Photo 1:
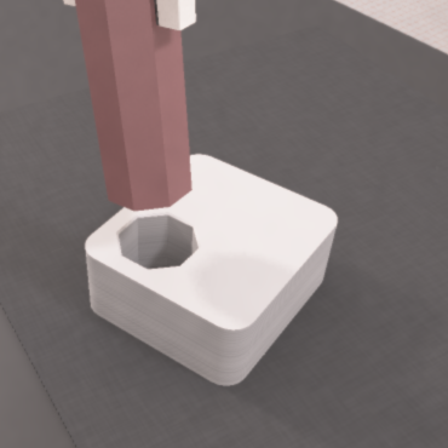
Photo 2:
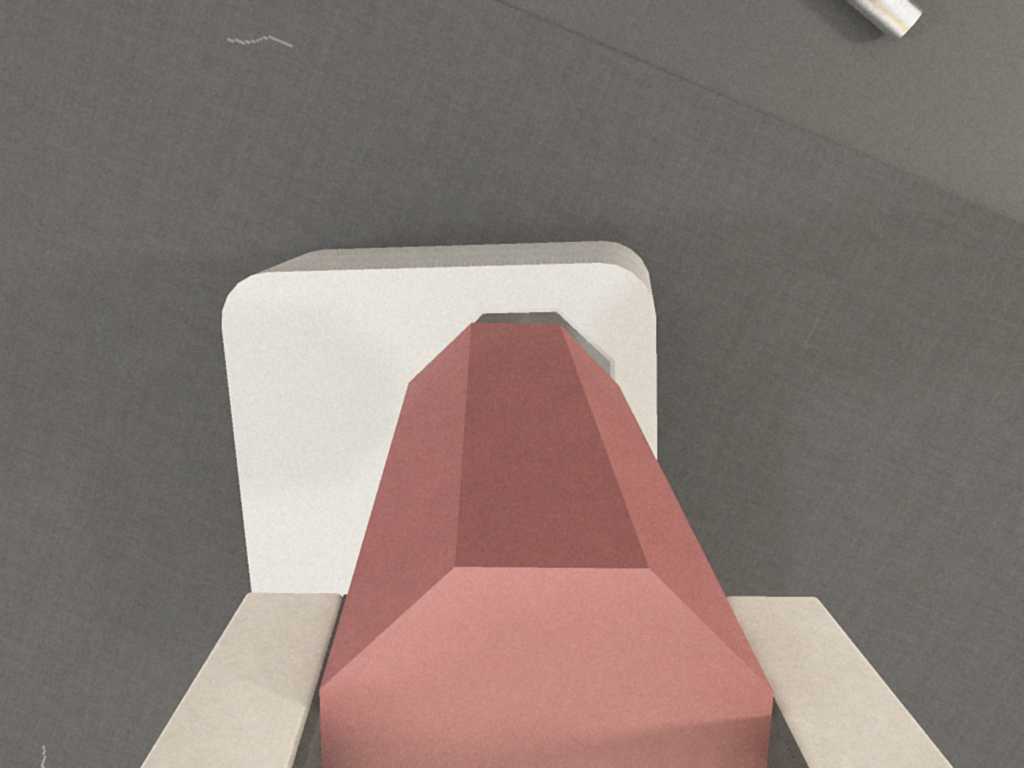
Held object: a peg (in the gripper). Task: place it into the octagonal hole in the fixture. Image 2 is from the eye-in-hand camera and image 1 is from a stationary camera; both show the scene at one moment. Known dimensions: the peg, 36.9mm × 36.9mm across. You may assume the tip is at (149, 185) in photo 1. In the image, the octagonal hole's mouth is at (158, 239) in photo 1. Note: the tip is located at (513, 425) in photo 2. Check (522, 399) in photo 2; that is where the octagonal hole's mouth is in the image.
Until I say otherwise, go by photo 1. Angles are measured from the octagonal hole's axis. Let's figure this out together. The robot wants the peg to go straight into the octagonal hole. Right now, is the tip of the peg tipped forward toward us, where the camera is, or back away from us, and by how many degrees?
Forward toward us, 5 degrees.

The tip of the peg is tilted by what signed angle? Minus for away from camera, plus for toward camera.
+5°

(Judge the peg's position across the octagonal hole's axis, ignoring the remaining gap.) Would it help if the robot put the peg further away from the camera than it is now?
Yes

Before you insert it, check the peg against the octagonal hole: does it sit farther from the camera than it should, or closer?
Closer
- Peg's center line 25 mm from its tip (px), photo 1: (143, 135)
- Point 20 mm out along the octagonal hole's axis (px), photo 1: (158, 207)
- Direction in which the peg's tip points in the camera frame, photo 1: [0.09, 0.75, 0.65]
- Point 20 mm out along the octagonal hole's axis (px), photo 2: (512, 427)
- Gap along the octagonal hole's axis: 34.8 mm
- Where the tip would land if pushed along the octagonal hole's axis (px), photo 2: (530, 378)
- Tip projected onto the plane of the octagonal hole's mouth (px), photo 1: (149, 243)

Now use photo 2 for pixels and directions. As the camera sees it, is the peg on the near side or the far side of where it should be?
the near side

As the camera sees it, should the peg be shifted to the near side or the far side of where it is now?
the far side
